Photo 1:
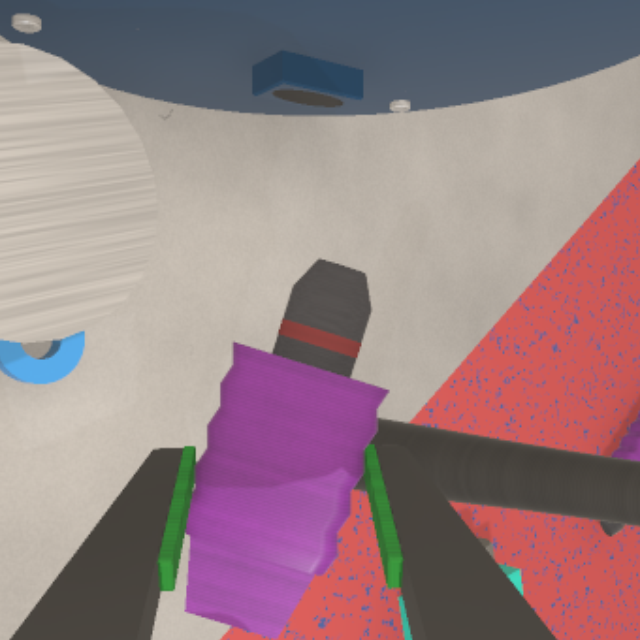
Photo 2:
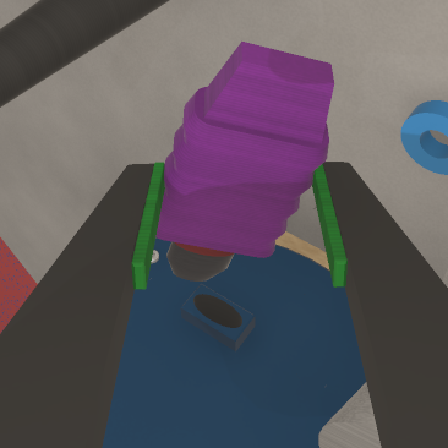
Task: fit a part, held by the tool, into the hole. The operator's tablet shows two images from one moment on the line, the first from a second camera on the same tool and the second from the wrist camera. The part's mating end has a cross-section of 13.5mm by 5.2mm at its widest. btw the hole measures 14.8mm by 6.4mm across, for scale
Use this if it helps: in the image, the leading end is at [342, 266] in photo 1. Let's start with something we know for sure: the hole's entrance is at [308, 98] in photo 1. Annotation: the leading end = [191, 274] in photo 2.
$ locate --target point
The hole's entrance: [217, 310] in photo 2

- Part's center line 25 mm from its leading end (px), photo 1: [296, 412]
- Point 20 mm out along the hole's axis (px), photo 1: [309, 215]
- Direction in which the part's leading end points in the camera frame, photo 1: [0.30, -0.95, -0.05]
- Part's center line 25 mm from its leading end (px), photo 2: [224, 202]
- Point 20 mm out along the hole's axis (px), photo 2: [215, 263]
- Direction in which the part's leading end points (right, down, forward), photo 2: [-0.30, 0.70, 0.64]
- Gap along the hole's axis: 29.8 mm
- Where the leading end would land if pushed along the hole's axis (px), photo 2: [197, 346]
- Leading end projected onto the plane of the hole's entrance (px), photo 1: [340, 79]
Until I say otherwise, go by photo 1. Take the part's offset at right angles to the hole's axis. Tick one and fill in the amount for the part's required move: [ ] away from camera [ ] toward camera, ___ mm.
Away from camera, 9.6 mm
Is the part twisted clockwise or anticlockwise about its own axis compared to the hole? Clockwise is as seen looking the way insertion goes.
Anticlockwise
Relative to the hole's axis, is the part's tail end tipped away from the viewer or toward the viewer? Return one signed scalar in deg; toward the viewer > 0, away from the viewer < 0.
1
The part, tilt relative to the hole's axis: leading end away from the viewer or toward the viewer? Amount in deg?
1° away
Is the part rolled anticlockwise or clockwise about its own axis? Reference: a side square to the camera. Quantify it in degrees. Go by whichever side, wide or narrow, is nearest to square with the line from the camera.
3° clockwise
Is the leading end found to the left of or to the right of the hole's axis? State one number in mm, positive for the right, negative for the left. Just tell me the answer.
5.4
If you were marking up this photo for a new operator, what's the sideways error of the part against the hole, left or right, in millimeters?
Right, 5.4 mm
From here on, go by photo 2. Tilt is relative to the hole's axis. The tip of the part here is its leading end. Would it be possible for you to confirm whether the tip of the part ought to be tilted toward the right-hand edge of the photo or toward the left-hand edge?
It ought to be tilted toward the right-hand edge.
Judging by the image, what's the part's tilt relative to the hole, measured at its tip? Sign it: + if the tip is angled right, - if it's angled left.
-18°
